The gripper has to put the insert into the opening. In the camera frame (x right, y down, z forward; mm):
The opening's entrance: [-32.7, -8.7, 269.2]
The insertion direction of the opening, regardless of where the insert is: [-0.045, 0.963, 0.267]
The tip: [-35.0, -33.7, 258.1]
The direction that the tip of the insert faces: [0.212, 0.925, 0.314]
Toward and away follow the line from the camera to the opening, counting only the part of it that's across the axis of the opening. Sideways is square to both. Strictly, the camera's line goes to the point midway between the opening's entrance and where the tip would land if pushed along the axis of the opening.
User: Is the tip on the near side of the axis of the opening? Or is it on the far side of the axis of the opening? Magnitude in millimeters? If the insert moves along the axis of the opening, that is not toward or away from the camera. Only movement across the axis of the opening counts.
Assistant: 3.6 mm to the near side
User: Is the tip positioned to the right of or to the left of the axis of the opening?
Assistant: left
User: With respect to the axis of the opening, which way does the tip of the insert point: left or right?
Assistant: right
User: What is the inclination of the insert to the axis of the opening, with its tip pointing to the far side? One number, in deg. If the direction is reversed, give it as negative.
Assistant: +1
